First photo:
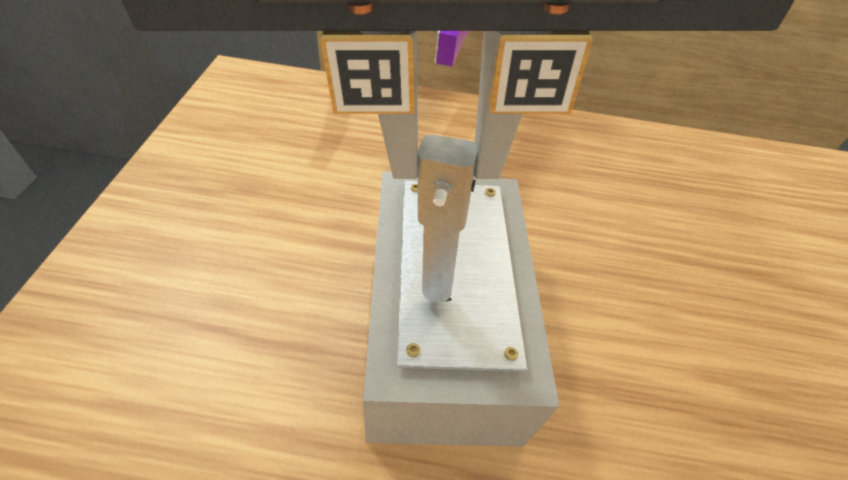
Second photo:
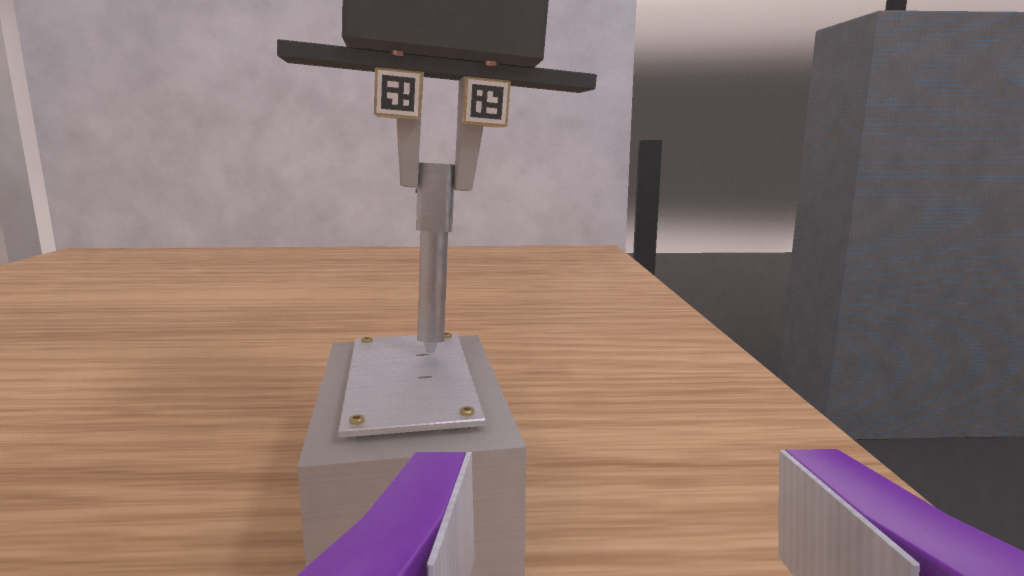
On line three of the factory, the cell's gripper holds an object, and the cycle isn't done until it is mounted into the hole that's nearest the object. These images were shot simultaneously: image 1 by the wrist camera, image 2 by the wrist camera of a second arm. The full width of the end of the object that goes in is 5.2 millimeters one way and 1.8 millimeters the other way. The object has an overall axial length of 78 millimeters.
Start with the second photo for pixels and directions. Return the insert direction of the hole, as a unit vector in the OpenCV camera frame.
[0.00, 0.97, 0.24]
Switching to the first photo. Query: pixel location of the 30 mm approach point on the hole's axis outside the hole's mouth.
(455, 252)
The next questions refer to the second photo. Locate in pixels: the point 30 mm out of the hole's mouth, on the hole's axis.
(419, 285)
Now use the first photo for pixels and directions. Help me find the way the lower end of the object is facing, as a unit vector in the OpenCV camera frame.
[-0.02, 0.57, 0.82]
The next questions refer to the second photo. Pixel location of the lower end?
(430, 352)
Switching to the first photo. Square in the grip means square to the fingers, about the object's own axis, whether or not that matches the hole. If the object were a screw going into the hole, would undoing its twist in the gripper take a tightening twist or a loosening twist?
It would take a loosening twist of 13 degrees.
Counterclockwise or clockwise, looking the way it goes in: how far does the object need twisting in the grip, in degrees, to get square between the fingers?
counterclockwise, 13 degrees
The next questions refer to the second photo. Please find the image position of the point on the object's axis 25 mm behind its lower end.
(432, 294)
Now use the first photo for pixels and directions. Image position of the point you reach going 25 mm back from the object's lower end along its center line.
(438, 263)
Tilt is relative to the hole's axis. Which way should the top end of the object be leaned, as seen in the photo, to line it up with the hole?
Right
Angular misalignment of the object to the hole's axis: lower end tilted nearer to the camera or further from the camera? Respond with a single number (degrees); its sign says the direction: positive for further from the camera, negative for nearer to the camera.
+5
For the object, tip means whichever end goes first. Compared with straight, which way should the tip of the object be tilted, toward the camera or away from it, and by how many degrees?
Toward the camera, 5°
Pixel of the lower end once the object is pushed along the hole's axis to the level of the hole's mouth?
(435, 298)
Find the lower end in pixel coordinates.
(436, 297)
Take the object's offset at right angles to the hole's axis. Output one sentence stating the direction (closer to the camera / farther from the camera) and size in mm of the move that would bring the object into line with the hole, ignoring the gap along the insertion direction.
Move it 0.9 mm farther from the camera.
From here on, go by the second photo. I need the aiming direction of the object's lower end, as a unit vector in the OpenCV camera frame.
[-0.05, 0.99, 0.15]
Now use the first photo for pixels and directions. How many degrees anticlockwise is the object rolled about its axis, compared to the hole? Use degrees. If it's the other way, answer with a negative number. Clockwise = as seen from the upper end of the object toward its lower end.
-13
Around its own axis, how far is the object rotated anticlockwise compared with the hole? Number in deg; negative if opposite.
-13
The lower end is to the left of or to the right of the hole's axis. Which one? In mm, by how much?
3.5 mm left
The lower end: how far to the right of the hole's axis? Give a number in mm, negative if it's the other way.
-3.5
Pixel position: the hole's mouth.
(444, 298)
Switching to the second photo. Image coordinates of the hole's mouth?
(421, 354)
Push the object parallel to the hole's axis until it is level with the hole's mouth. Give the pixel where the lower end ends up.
(430, 354)
